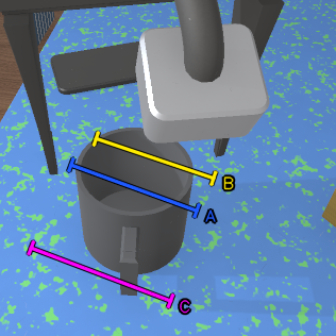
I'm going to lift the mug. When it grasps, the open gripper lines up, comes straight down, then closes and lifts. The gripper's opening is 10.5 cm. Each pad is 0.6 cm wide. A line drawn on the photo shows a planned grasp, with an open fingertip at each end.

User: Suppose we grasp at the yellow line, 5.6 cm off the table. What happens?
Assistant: It slips out as the fingers close.
